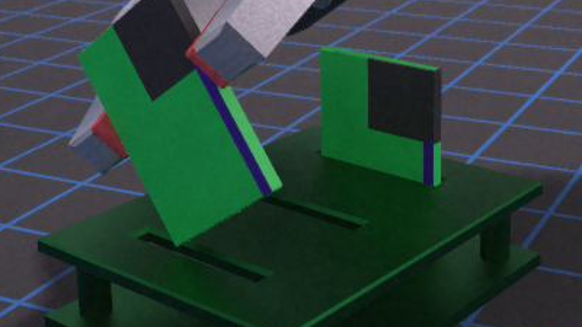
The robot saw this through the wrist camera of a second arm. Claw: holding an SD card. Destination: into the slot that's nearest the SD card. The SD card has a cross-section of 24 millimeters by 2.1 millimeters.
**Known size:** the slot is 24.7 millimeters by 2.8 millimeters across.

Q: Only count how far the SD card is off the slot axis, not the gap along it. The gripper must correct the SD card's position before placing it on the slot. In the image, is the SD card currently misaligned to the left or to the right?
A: To the right
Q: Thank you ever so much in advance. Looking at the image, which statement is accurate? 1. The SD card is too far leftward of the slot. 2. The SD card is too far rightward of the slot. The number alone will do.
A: 2
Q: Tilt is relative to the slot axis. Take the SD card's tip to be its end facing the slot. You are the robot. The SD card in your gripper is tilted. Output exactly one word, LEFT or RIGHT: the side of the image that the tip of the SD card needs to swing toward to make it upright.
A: LEFT
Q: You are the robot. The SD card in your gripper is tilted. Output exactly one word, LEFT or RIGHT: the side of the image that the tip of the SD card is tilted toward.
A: RIGHT
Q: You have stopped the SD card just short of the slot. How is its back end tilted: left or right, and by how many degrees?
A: Left, 24.6°
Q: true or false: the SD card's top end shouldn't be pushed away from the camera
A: true
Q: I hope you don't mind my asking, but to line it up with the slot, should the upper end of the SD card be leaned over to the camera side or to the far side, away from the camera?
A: Camera side
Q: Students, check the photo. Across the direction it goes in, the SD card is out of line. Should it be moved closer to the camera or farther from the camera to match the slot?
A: Farther
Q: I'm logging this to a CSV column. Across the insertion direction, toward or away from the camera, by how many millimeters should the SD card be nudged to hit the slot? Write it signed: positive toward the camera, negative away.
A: -4.2
